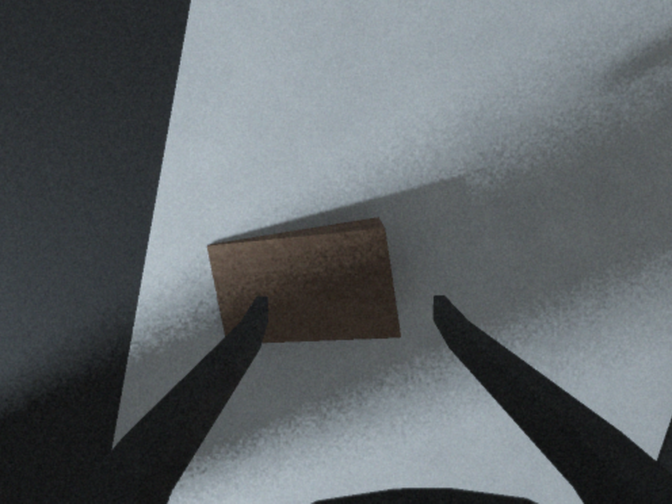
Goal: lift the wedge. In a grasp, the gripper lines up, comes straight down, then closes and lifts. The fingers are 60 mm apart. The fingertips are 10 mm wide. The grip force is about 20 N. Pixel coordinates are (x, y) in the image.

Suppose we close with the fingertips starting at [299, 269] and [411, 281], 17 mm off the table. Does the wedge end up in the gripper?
No
